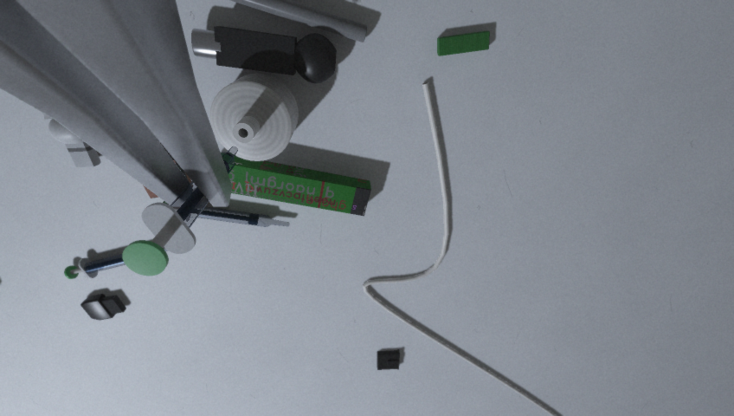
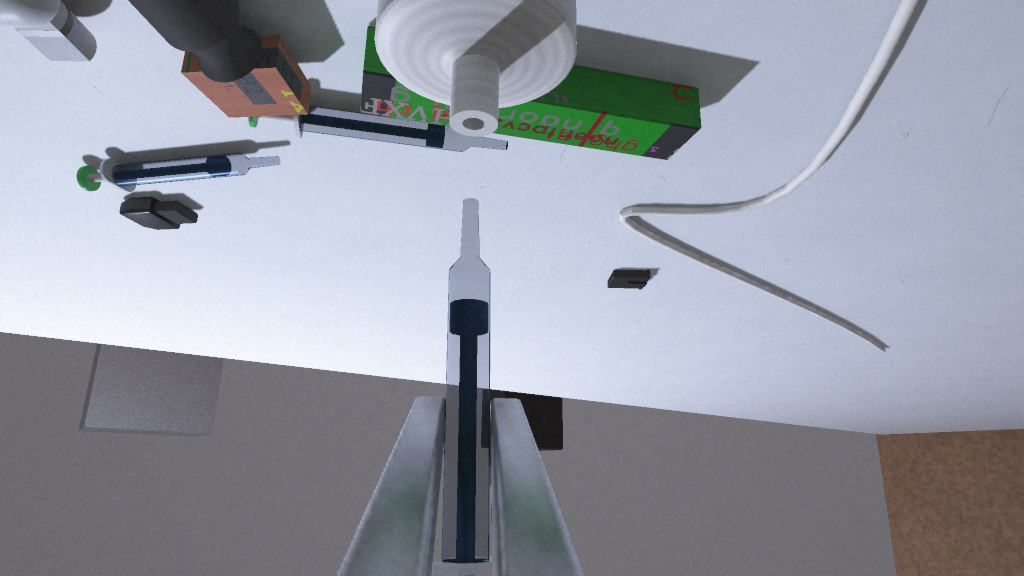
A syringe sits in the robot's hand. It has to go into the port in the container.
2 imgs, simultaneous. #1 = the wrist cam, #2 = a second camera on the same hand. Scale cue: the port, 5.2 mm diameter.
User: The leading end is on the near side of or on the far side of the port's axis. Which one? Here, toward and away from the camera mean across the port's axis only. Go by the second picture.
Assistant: Far side
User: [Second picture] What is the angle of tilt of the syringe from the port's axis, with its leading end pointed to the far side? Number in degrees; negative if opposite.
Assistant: 1
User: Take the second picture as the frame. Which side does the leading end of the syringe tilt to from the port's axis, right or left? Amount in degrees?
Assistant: Left, 1 deg
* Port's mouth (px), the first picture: (243, 133)
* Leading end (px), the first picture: (234, 149)
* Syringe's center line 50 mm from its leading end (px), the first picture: (199, 193)
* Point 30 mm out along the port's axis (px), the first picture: (226, 152)
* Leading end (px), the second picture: (470, 201)
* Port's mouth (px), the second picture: (473, 123)
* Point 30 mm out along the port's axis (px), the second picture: (468, 246)
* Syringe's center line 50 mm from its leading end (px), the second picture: (467, 427)
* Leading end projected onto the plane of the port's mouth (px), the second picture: (473, 130)
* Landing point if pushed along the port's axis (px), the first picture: (243, 138)
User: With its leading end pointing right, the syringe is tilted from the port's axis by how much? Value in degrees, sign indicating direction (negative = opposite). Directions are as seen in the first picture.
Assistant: -1
